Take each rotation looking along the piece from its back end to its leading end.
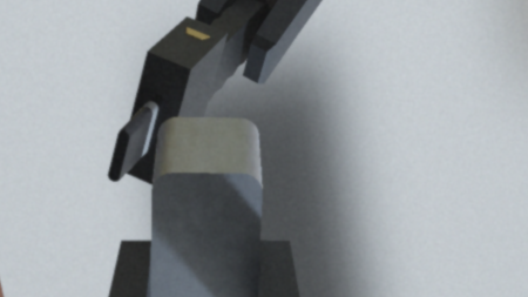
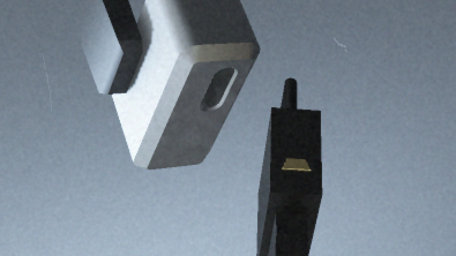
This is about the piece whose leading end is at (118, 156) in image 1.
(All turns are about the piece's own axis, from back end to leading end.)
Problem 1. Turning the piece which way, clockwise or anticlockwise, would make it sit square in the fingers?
anticlockwise
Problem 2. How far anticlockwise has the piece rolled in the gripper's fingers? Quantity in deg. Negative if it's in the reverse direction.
-6
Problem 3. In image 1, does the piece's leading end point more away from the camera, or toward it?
toward
